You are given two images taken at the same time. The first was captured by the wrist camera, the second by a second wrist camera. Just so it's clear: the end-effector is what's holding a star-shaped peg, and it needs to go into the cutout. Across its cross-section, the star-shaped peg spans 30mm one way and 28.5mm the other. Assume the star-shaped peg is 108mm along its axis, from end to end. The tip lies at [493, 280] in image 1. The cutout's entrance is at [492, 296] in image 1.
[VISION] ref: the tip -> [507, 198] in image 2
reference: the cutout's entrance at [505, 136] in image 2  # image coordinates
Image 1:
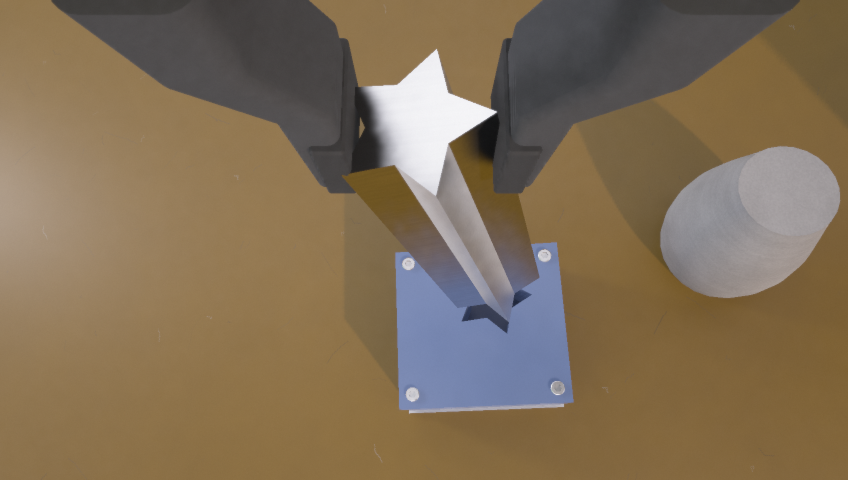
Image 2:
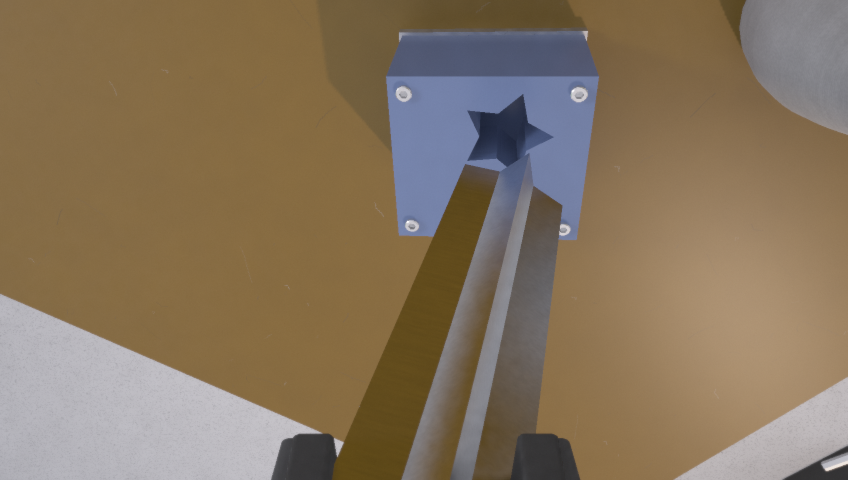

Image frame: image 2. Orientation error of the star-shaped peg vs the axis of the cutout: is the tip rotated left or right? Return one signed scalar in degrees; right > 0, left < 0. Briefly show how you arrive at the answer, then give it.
Tip at [507, 198]
50 mm back along its center line: [477, 306]
If it were straight, that would be at [509, 320]
The difference has a component of 32.1 px left
At about 4.55 px/mm, that's 32.1 / 4.55 = 7.1 mm
Its tail end leans asin(7.1 / 50) = 8° that way, so its tip points right
So: 8
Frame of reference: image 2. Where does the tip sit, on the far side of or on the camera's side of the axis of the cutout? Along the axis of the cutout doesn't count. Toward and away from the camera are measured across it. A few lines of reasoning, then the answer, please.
Tip at [507, 198], cutout at [505, 136]
Gap along the axis ≈ 36.4 mm
Pushed straight in, it lands at [505, 139]
Its miss has a component of 3.0 px away from the camera
Scale that way ≈ 2.69 px/mm
Offset = 3.0 / 2.69 = 1.1 mm
So: far side
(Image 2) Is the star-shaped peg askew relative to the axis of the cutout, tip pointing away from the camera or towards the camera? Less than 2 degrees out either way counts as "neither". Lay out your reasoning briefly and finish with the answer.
Tip at [507, 198]
50 mm back along its center line: [477, 306]
If it were straight, that would be at [509, 320]
The difference has a component of 11.6 px towards the camera
At about 3.31 px/mm, that's 11.6 / 3.31 = 3.5 mm
Its tail end leans asin(3.5 / 50) = 4° that way, so its tip points away from the camera
So: away
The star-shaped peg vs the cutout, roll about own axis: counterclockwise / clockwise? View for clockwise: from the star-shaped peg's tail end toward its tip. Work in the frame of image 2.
clockwise
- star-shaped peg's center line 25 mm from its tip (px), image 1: [482, 258]
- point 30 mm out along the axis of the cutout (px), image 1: [492, 280]
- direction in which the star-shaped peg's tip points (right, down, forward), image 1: [0.24, 0.33, 0.91]
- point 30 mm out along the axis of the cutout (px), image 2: [506, 183]
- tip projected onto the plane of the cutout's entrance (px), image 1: [492, 299]
